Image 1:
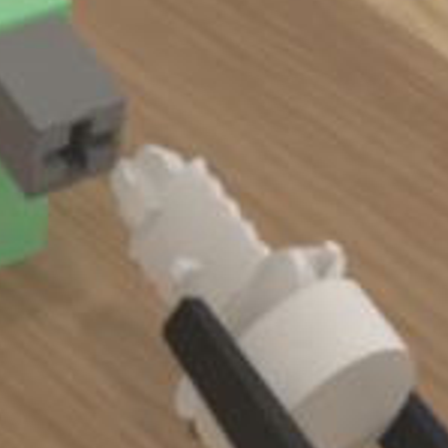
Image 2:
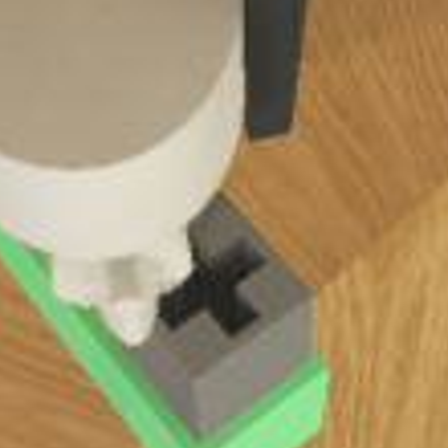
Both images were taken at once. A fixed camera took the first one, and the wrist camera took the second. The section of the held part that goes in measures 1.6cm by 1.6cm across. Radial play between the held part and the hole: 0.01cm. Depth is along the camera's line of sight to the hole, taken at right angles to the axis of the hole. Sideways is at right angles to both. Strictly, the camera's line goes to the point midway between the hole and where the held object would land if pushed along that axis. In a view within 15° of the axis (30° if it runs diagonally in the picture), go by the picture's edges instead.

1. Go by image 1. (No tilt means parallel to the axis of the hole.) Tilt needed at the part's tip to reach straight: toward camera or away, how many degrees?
Away, 2°

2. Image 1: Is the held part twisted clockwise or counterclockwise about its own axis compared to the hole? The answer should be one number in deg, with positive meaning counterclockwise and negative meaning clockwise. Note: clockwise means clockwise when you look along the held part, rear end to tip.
-26

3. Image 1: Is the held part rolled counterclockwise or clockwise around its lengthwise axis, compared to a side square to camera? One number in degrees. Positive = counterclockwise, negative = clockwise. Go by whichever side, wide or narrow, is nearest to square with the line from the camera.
34

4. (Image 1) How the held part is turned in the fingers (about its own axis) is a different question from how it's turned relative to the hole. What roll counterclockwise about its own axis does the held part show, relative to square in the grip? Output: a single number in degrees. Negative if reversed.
0

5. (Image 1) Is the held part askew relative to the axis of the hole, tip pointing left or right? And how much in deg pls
1 deg right

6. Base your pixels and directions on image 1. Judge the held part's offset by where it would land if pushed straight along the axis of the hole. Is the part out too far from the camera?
Yes

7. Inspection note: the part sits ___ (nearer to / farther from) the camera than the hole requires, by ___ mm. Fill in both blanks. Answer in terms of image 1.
Farther from, 9 mm
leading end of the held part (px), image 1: (135, 166)
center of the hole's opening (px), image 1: (78, 150)
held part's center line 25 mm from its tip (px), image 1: (201, 256)
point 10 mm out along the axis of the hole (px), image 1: (104, 183)
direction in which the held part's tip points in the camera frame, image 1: [-0.47, -0.66, 0.58]
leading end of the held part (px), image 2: (125, 287)
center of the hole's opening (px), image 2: (208, 282)
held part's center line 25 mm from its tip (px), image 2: (108, 198)
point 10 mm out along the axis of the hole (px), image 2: (206, 252)
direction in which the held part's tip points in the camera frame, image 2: [0.08, 0.51, 0.86]
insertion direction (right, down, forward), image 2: [0.07, 0.48, 0.87]
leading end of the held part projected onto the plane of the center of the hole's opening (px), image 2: (127, 302)
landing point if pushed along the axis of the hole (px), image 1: (121, 149)

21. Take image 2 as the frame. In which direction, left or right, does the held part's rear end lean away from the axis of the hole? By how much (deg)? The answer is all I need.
1 deg left
